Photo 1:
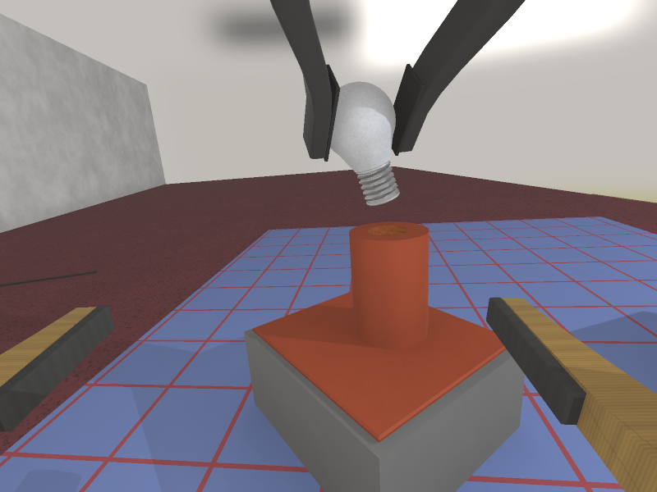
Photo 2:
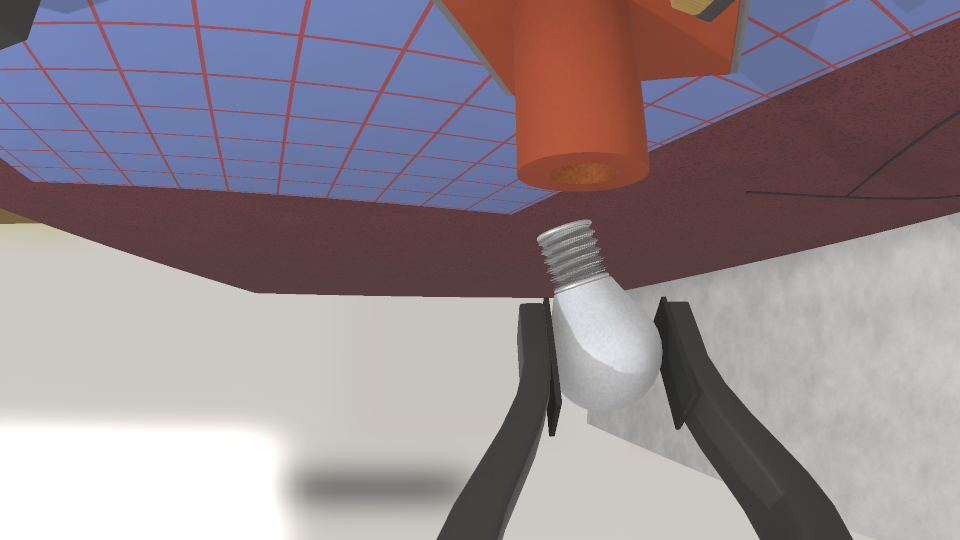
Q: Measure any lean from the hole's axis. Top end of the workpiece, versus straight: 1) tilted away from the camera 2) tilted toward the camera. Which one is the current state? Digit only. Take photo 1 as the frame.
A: 2
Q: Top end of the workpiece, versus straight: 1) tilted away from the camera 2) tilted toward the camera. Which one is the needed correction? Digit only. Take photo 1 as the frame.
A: 1
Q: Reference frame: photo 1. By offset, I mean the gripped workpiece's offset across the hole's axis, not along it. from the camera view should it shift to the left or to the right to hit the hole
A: to the right
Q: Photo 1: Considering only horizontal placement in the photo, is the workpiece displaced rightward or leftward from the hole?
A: It's displaced leftward.
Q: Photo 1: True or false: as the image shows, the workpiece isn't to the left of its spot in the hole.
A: False
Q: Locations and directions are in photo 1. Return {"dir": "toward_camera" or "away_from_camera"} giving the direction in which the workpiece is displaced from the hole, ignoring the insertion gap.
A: {"dir": "away_from_camera"}
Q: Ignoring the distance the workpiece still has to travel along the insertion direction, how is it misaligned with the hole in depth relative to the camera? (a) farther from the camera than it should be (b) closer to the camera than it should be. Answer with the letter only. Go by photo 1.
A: a
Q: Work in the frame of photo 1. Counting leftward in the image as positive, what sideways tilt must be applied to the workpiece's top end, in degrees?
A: -16°
